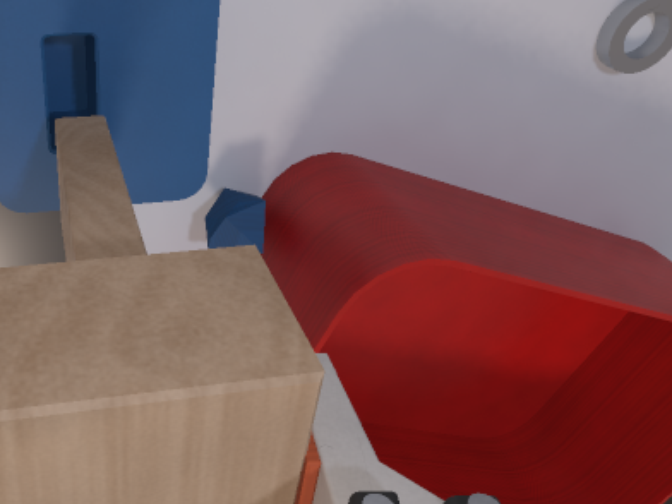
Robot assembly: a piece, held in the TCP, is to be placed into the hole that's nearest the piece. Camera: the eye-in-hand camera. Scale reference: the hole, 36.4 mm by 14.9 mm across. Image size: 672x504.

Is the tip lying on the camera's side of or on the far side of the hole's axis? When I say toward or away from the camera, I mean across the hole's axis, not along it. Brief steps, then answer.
Tip at [82, 172], hole at [72, 96]
Gap along the axis ≈ 16.3 mm
Pushed straight in, it lands at [77, 148]
Its miss has a component of 52.4 px away from the camera
Scale that way ≈ 2.97 px/mm
Offset = 52.4 / 2.97 = 17.6 mm
Answer: Far side
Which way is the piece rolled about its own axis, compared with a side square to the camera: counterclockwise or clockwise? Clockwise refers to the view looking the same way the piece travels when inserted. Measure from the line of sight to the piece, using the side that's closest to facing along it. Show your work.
Across its tip, its midline runs from [58, 174] to [106, 171]
Square to the camera, that would run from [58, 177] to [106, 168]
So it's rolled about 8° clockwise
Answer: Clockwise
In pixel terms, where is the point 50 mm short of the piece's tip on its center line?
[102, 272]
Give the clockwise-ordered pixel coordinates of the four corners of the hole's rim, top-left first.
[43, 37], [95, 35], [98, 148], [51, 151]
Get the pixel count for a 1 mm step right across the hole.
3.3
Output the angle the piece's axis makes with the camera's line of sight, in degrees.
29°
